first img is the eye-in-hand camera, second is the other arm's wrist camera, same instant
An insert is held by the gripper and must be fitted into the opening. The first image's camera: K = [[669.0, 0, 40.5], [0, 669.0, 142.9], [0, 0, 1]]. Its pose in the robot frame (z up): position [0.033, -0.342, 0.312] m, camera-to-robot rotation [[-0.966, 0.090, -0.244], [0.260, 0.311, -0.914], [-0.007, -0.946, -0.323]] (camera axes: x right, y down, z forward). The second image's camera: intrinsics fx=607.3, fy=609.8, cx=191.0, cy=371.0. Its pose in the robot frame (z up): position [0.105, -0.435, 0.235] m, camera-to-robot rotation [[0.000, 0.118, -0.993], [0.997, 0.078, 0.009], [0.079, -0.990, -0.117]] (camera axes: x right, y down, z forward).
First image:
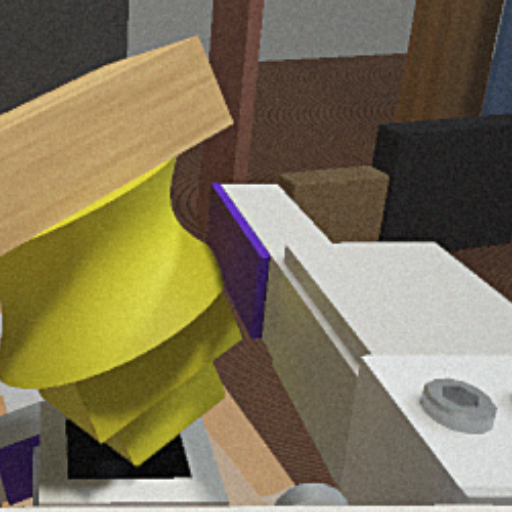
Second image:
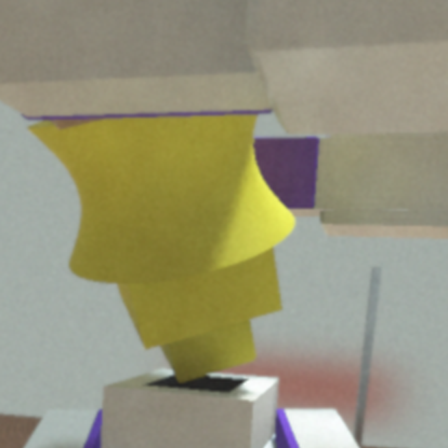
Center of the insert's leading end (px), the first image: [159, 417]
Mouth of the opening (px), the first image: [125, 446]
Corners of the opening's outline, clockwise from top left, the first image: [65, 418], [176, 417], [192, 478], [68, 479]
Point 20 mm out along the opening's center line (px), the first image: [128, 352]
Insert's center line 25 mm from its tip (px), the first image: [105, 297]
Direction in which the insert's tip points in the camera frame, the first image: [0.40, 0.91, 0.12]
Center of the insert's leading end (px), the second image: [203, 350]
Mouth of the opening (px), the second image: [200, 381]
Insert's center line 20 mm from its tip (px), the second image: [181, 251]
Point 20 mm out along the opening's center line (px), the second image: [206, 271]
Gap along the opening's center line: 5.2 mm
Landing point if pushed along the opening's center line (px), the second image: [201, 377]
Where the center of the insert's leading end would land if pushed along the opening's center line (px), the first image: [158, 441]
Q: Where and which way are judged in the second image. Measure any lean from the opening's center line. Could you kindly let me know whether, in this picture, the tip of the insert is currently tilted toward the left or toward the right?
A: The tip is tilted toward the right.
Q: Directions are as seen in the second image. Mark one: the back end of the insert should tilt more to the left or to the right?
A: right
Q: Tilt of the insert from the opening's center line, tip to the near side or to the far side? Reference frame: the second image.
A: Far side
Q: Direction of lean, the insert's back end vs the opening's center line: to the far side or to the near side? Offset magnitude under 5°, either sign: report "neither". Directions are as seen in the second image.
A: Near side
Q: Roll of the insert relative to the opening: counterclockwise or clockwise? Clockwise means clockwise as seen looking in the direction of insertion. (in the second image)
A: Counterclockwise
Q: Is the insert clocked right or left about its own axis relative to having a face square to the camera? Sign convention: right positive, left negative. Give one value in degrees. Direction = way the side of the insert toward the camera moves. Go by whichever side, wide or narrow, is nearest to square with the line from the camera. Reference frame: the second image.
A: 10
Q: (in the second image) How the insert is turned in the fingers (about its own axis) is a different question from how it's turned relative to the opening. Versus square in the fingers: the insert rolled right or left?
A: Right
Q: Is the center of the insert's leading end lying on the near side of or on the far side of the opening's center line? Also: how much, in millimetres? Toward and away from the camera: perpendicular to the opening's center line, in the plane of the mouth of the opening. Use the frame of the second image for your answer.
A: Far side, 6.4 mm
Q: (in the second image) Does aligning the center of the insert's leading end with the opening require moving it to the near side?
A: Yes
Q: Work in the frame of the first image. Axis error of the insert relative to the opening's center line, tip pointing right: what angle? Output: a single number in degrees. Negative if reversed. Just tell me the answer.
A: 25
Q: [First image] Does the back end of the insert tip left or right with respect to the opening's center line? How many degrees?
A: Left, 25°
